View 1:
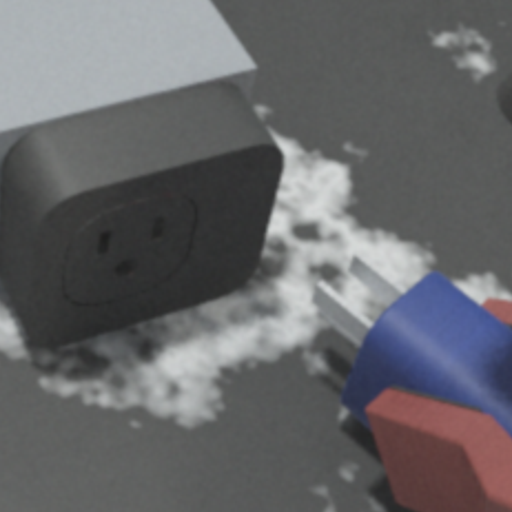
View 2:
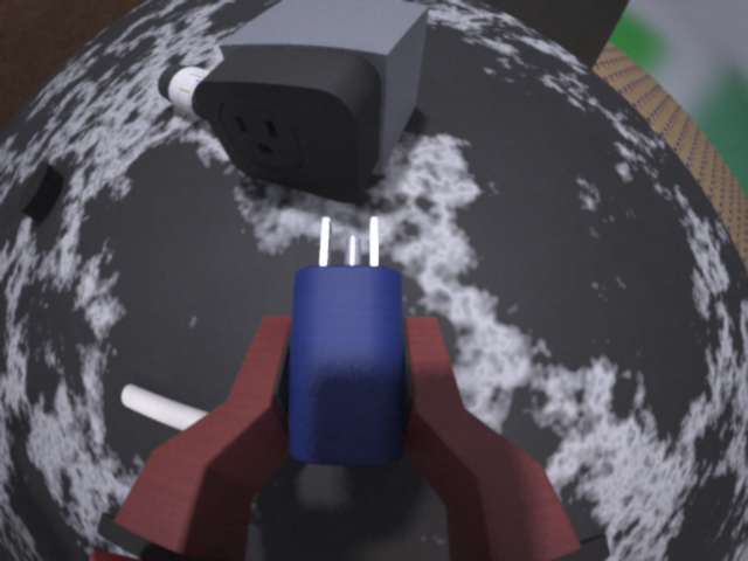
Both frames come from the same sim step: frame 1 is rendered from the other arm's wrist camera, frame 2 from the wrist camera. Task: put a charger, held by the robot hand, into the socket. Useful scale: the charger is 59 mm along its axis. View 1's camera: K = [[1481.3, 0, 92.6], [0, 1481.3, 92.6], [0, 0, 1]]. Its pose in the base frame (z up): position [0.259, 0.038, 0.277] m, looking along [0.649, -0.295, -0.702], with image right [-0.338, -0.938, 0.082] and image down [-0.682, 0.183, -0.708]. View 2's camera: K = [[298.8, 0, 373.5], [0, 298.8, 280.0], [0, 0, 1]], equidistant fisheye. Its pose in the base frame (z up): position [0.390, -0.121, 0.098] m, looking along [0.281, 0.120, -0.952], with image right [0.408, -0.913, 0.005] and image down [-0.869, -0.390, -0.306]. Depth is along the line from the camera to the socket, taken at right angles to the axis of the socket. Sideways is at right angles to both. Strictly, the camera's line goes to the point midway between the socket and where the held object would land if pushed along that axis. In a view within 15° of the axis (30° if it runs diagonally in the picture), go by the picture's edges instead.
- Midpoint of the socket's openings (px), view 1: (129, 251)
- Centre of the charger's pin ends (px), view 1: (328, 289)
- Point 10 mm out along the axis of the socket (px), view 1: (149, 286)
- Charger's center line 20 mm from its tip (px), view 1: (399, 347)
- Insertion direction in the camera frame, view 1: [-0.39, -0.67, 0.63]
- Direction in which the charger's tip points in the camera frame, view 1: [-0.69, -0.57, 0.45]
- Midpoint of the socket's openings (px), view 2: (260, 138)
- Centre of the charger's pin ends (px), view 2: (352, 230)
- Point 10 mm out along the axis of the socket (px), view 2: (244, 160)
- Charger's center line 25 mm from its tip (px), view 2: (350, 316)
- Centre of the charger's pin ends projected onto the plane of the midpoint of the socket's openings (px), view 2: (374, 181)
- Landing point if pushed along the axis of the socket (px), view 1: (288, 227)

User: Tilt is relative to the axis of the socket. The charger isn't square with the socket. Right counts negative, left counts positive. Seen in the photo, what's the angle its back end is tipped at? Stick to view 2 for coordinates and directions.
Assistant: -19°

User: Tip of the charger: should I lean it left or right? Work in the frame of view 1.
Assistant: Right.

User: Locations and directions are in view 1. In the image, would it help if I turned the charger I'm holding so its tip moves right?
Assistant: Yes

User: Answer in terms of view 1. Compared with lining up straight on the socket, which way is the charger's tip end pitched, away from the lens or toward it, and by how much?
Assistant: Toward the lens, 11°

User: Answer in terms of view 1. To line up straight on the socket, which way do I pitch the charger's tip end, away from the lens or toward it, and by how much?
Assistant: Away from the lens, 11°
